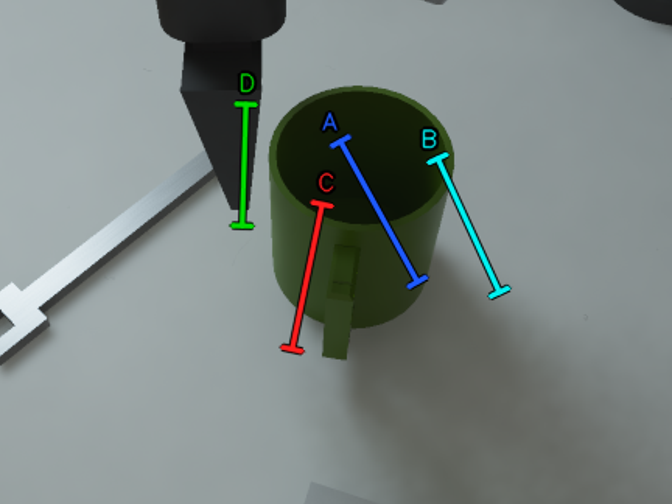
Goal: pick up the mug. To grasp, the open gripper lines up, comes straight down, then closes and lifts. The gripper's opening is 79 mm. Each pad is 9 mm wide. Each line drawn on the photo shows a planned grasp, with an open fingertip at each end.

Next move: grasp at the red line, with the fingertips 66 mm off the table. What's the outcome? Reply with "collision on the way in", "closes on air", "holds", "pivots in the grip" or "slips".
holds
